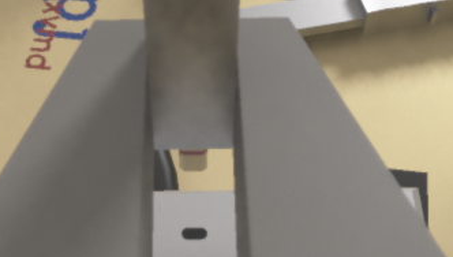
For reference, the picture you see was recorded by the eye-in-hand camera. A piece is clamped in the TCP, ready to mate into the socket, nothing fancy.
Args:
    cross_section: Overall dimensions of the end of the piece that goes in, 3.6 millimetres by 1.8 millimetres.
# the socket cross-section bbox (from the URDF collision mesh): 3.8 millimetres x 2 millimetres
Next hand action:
It's lined up and straight, so slide it straight in.
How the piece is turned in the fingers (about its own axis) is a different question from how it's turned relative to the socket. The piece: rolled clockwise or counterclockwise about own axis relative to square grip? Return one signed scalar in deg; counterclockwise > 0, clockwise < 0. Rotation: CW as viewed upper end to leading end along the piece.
0
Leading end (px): (193, 165)
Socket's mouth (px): (194, 233)
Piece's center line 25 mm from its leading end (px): (191, 31)
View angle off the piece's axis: 34°
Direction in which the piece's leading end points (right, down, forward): [0.02, 0.58, 0.82]
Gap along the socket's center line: 18 mm
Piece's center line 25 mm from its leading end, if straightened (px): (191, 31)
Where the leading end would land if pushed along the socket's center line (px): (194, 233)
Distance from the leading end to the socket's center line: 0 mm
